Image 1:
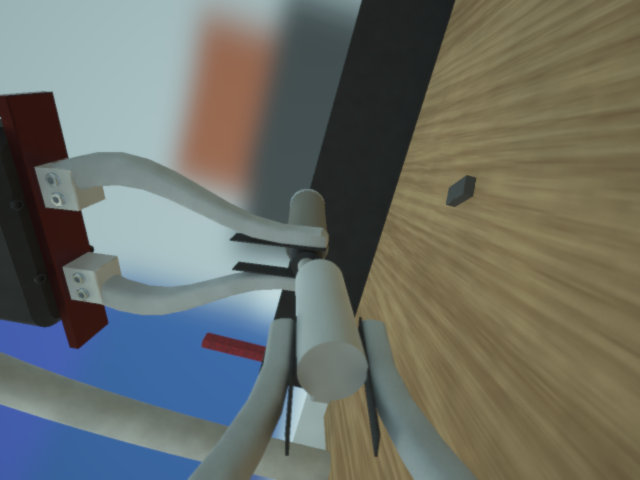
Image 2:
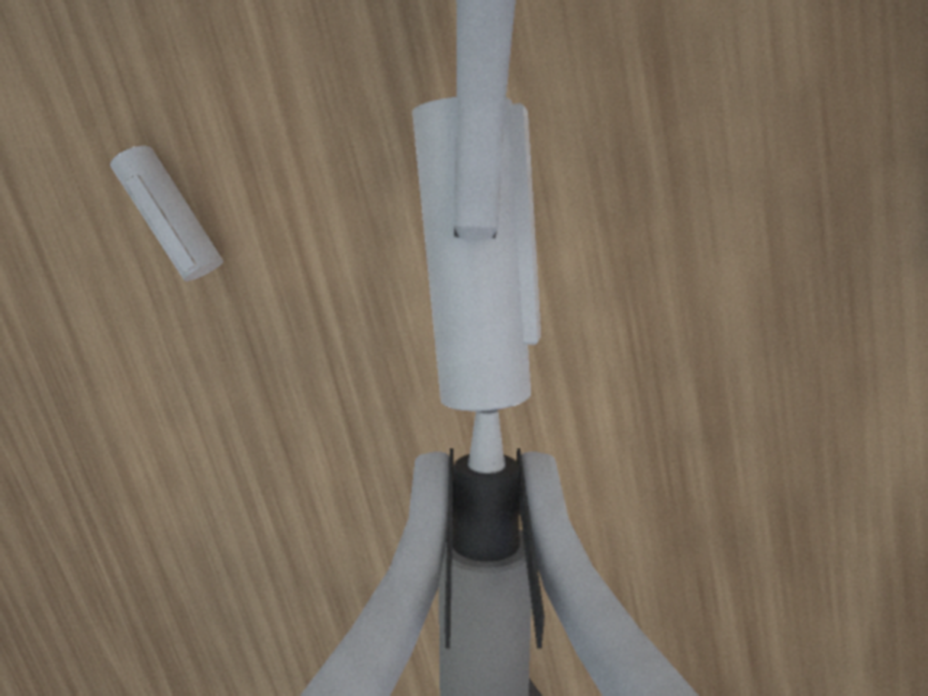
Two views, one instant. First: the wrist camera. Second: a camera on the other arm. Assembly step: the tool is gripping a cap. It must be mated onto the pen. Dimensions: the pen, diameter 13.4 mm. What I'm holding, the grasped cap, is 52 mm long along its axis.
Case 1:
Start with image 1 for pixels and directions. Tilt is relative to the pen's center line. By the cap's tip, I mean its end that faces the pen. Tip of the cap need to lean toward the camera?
Yes
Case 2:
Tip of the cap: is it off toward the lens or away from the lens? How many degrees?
Away from the lens, 5°
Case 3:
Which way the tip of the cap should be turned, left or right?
It should be turned to the right.
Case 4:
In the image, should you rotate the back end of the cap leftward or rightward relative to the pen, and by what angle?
Leftward, 2°
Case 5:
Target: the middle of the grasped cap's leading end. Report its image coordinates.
(319, 280)
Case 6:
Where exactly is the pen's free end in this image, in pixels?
(306, 279)
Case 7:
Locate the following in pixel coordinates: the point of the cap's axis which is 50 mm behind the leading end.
(332, 367)
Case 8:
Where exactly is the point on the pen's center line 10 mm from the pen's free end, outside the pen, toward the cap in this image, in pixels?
(306, 294)
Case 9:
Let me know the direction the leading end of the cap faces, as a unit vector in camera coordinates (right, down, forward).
[-0.06, -0.34, 0.94]
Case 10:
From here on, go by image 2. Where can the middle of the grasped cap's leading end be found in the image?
(485, 397)
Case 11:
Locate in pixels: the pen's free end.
(487, 410)
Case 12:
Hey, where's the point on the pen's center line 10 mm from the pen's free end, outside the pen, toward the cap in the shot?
(487, 356)
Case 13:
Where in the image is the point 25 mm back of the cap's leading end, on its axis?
(474, 264)
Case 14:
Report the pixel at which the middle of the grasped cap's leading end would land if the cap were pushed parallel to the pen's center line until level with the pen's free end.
(485, 402)
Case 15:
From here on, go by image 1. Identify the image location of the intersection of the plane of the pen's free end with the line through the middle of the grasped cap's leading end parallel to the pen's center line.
(319, 279)
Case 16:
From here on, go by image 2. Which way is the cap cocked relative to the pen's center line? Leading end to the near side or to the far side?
Near side
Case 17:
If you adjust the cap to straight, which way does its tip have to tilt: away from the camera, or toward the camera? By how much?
Away from the camera, 2 degrees
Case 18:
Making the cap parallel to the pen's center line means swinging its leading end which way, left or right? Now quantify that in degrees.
Left, 5 deg
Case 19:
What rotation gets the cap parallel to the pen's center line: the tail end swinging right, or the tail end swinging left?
Right
